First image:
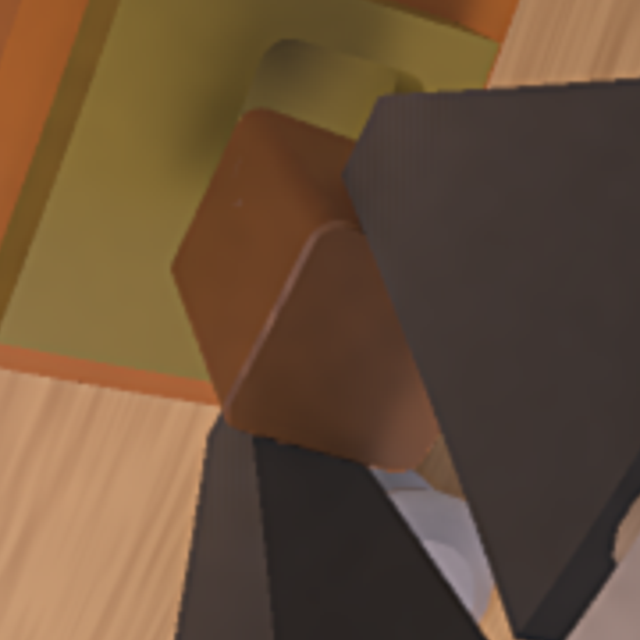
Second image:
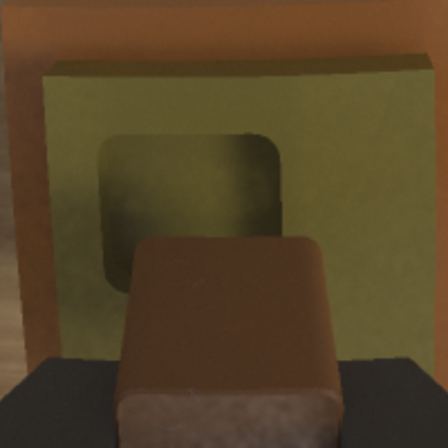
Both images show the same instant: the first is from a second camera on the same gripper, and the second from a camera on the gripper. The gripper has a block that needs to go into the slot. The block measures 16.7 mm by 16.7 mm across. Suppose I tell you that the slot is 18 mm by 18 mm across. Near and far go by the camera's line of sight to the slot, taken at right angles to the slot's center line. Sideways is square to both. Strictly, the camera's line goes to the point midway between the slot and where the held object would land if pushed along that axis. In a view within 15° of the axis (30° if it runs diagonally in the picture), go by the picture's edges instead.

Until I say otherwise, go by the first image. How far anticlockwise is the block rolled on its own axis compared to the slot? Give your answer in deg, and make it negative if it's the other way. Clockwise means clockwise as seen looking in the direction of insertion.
-2
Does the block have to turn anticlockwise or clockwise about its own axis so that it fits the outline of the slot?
anticlockwise
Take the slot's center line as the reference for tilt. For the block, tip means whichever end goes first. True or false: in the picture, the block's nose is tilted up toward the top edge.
True
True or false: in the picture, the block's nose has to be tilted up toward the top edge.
False
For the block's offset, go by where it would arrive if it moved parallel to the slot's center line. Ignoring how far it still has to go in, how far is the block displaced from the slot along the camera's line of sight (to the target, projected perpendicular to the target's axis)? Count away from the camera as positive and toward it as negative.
-3.7 mm
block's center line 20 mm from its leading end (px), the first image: (362, 338)
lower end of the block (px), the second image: (228, 307)
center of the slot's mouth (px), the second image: (190, 217)
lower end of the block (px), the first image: (293, 221)
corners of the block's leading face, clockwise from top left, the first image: (246, 99), (421, 162), (334, 333), (162, 279)
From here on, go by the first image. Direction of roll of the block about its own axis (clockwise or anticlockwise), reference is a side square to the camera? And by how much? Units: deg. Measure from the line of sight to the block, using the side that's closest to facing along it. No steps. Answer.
anticlockwise, 36°
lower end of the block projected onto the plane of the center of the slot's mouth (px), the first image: (249, 179)
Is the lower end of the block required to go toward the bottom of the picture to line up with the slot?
no
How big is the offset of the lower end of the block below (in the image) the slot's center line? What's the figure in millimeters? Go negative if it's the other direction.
6.0
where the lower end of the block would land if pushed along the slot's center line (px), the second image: (234, 267)
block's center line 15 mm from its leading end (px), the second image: (228, 408)
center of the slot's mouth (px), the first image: (319, 150)
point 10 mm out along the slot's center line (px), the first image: (371, 192)
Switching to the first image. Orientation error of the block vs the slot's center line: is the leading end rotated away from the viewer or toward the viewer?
away
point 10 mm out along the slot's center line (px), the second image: (179, 256)
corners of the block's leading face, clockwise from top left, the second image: (134, 233), (322, 233), (316, 371), (140, 371)
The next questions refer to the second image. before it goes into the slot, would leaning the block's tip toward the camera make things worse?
yes
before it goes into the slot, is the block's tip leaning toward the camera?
yes
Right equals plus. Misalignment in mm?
5.3 mm
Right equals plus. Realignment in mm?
-5.3 mm
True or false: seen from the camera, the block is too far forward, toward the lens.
False
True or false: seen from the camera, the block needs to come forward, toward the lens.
True
